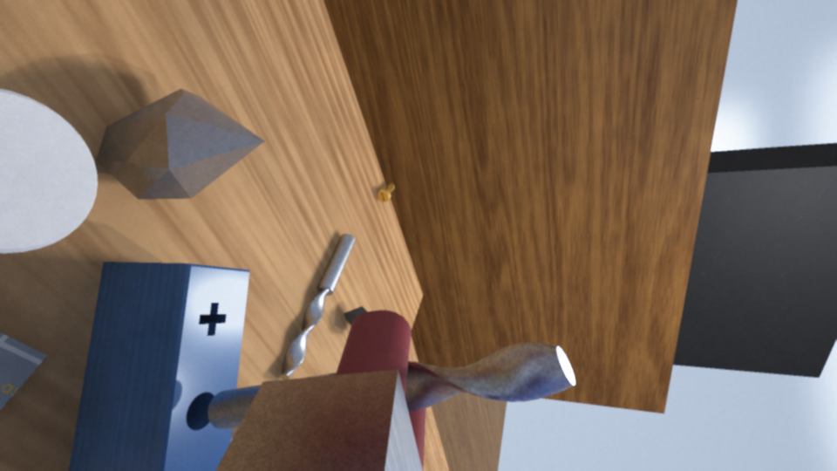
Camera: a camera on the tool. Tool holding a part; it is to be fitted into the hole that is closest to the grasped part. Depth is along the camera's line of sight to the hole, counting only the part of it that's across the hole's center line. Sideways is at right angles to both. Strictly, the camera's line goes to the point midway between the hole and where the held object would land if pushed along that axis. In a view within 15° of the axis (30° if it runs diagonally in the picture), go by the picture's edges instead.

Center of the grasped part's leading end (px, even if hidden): (222, 409)
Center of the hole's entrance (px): (201, 410)
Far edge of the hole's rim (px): (214, 413)
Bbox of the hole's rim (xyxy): [186, 392, 216, 430]
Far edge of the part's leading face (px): (235, 411)
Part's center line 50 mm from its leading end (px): (346, 393)
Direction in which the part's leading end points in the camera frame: [-0.85, 0.28, 0.46]
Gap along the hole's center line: 12 mm
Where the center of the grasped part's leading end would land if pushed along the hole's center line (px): (193, 404)
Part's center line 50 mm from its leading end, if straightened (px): (367, 436)
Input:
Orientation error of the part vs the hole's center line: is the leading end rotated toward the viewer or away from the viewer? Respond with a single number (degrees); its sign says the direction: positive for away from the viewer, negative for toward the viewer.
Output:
14
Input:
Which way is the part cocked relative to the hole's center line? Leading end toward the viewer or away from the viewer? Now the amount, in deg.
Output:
Away, 14°
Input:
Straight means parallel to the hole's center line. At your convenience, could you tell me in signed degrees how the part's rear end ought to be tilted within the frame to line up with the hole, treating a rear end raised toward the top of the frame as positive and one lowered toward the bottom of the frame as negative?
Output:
-10°
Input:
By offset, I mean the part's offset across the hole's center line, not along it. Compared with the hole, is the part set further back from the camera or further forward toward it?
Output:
Further forward
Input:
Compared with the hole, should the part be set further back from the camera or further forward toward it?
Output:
Further back
